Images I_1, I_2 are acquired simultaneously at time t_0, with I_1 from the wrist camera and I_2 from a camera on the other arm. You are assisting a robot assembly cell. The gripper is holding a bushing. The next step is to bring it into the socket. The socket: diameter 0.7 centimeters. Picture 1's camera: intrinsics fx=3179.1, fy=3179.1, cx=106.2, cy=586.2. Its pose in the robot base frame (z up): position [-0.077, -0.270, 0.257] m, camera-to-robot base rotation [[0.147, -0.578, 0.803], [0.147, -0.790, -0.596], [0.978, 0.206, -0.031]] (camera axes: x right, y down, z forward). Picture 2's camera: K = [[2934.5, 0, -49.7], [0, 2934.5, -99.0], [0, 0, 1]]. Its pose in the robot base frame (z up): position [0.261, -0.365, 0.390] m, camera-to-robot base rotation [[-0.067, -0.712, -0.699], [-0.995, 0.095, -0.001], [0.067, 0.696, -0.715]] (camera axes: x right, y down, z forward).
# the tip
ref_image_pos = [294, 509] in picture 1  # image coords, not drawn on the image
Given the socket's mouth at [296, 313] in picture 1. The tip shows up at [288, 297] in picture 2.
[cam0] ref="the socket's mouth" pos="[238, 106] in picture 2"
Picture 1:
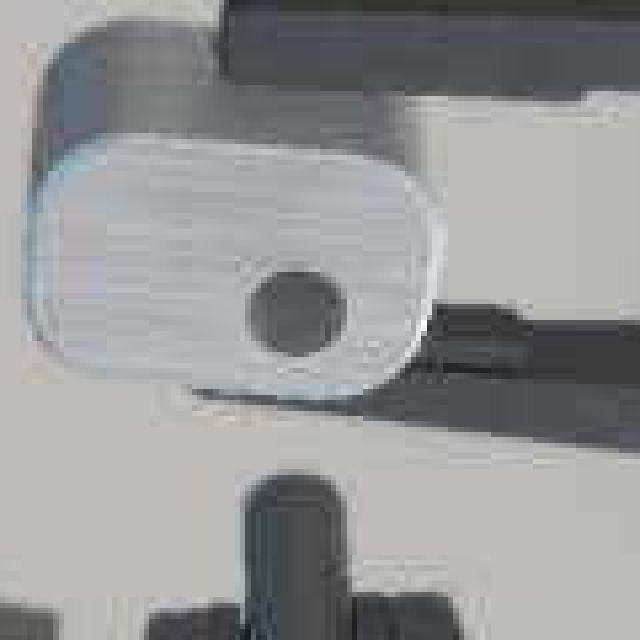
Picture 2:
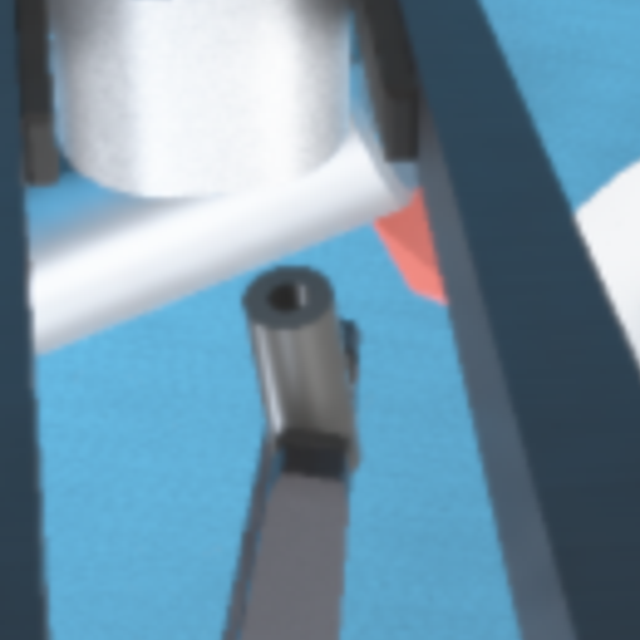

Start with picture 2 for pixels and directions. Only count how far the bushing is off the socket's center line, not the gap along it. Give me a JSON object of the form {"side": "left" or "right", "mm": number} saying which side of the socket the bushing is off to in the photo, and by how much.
{"side": "right", "mm": 3}

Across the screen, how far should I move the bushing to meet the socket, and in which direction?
3 mm to the left

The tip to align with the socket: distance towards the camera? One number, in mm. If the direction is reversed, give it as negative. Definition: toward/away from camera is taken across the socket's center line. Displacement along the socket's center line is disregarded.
1

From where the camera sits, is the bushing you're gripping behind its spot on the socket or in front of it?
Behind

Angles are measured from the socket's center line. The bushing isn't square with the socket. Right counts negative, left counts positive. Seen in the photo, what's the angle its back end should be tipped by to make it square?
7°

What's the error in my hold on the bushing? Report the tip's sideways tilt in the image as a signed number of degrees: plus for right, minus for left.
-7°

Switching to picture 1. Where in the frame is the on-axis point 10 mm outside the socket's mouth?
[302, 394]

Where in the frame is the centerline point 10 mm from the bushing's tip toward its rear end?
[299, 618]

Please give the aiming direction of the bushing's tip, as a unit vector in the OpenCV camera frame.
[0.01, -0.70, 0.72]

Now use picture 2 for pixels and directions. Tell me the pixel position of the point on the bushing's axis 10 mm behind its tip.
[306, 394]

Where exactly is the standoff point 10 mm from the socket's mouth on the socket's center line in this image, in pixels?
[240, 216]

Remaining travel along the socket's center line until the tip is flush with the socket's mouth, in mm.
19 mm

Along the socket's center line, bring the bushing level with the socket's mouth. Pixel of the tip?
[285, 99]

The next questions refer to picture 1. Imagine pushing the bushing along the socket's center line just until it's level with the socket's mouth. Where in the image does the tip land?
[283, 353]

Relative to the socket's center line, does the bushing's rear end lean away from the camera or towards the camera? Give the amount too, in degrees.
Away, 7 degrees
